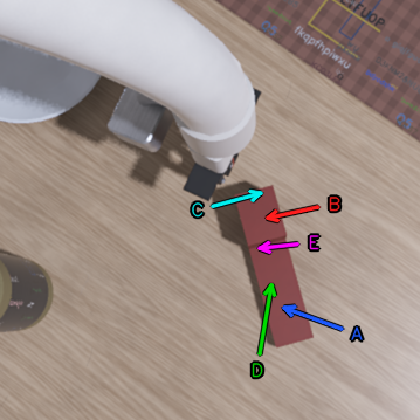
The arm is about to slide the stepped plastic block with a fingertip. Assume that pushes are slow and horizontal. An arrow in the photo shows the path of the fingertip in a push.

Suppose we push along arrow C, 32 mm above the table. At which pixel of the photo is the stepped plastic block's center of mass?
[268, 248]

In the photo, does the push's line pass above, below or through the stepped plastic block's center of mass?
Above it

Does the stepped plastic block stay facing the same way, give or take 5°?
No
